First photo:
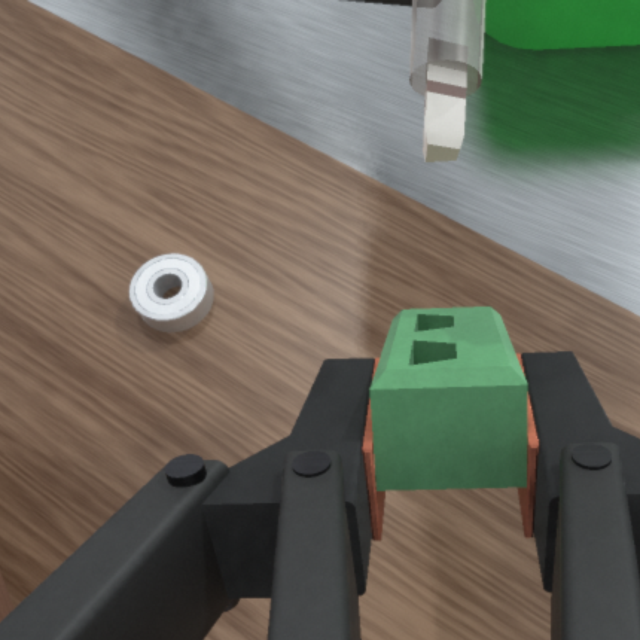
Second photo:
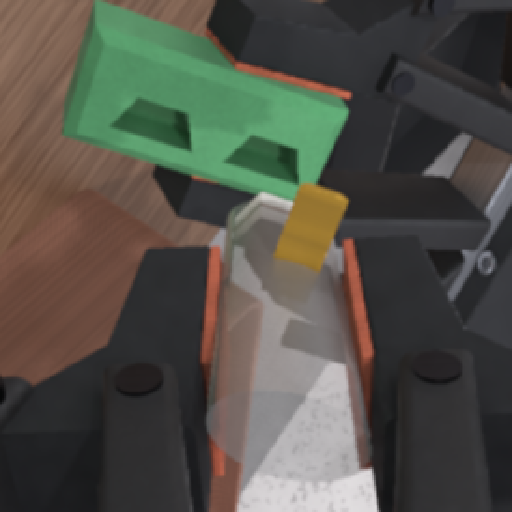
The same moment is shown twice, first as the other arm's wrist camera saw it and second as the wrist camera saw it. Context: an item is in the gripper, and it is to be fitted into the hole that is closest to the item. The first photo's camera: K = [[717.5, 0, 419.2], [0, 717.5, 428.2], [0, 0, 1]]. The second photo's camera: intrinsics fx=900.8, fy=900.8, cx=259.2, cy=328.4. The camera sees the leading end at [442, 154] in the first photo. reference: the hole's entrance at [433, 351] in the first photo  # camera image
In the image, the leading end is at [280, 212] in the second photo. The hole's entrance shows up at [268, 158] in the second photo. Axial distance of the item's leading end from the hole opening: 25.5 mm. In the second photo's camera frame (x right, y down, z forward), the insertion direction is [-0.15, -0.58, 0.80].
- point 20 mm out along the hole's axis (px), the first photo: [428, 200]
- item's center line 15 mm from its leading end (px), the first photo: [447, 31]
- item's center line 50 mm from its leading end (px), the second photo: [287, 384]
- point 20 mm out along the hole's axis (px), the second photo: [288, 212]
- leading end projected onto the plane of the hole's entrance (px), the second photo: [254, 142]
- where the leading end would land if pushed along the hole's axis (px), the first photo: [447, 345]

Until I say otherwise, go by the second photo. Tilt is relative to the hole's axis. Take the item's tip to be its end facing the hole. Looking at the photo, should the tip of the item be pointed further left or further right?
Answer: It should be pointed further left.

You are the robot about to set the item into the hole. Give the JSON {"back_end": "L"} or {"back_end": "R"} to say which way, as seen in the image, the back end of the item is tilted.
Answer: {"back_end": "L"}

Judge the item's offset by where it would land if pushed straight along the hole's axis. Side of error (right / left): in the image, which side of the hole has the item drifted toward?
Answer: Left

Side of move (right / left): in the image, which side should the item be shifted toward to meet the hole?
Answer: Right

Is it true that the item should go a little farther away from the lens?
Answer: Yes

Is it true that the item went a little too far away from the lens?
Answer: No

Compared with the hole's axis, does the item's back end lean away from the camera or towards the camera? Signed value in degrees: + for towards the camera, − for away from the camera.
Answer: 11

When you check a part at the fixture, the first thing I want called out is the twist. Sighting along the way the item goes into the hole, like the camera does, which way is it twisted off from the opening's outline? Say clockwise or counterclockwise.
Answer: counterclockwise

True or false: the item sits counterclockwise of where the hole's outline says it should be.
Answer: True.

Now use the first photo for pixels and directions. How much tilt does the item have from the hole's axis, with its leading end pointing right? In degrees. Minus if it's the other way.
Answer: -4
